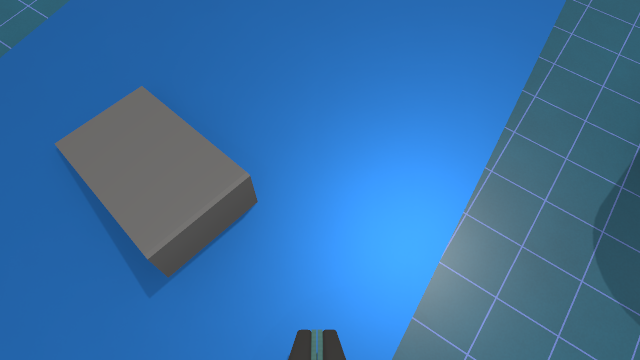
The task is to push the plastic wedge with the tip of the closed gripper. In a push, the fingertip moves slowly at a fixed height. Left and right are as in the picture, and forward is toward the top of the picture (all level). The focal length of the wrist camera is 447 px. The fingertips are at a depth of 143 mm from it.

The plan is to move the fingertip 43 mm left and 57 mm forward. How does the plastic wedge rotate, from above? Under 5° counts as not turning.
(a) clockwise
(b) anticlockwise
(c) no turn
b

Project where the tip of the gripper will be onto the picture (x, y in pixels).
(203, 177)

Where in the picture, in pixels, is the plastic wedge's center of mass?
(163, 180)

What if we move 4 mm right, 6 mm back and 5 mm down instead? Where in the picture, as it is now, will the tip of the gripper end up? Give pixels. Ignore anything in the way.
(328, 359)

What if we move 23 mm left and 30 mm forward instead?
(251, 245)

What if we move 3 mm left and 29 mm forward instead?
(308, 250)
